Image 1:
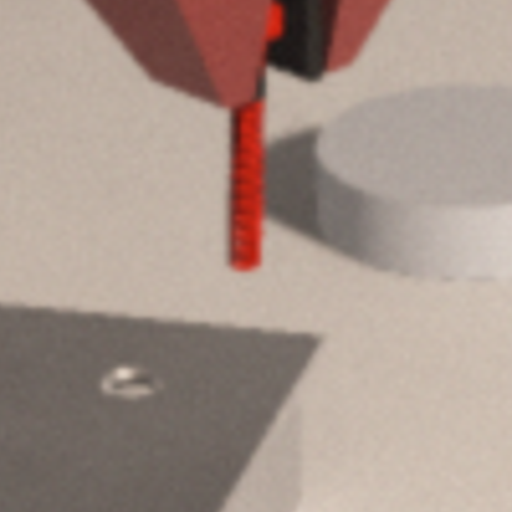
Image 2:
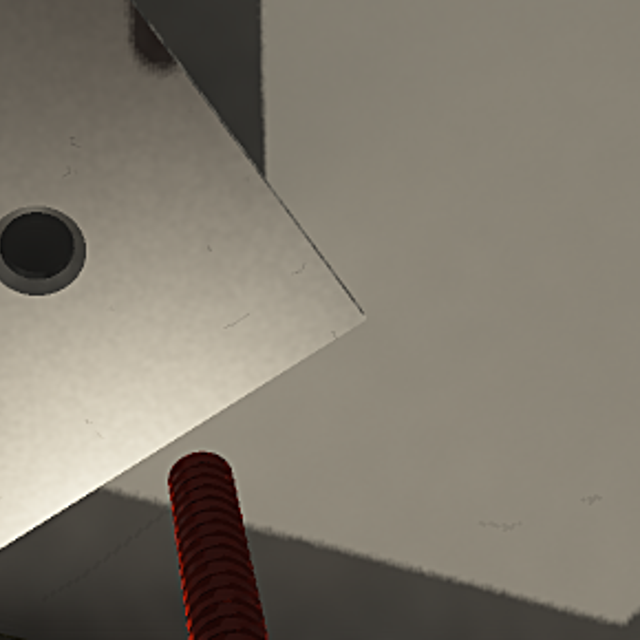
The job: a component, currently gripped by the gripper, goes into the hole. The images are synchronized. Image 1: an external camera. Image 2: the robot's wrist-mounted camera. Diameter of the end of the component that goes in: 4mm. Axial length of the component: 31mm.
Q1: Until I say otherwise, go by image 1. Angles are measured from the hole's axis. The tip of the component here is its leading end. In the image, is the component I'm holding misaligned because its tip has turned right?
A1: No
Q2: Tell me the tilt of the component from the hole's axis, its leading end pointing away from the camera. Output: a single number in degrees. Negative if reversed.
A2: 1
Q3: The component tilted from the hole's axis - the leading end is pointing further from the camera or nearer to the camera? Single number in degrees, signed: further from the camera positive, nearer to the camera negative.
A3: 1
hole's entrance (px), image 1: [132, 381]
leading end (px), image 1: [244, 264]
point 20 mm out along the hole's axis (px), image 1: [127, 218]
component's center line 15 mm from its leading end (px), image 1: [246, 140]
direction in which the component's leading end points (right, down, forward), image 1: [-0.05, 0.96, 0.28]
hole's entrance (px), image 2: [36, 251]
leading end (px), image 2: [200, 476]
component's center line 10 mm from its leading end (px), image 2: [222, 606]
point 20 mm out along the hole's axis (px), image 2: [23, 425]
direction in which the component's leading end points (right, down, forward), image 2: [-0.05, -0.36, 0.93]
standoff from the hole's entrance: 14.1 mm
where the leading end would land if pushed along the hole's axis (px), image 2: [180, 350]
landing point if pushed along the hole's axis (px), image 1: [246, 377]
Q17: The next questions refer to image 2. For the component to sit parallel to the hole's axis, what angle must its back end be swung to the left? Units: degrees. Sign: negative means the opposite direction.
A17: 1
